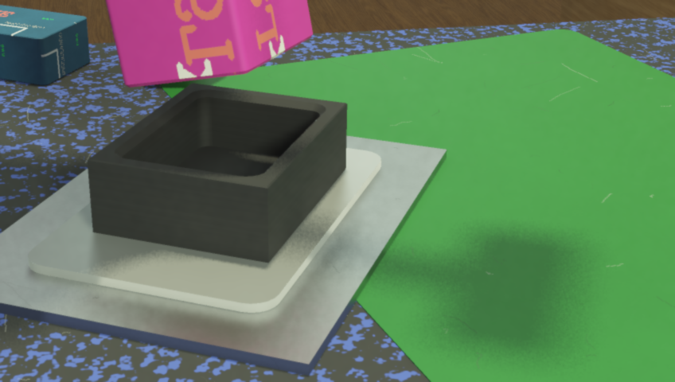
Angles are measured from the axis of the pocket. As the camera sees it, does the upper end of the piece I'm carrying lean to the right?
No

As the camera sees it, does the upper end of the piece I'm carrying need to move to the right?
Yes

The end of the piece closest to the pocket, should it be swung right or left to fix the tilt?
It should be swung left.

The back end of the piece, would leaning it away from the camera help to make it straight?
No

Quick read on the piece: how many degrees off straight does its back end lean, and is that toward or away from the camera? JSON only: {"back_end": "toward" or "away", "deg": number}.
{"back_end": "away", "deg": 10.0}

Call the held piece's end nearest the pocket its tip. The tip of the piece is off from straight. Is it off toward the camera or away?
toward
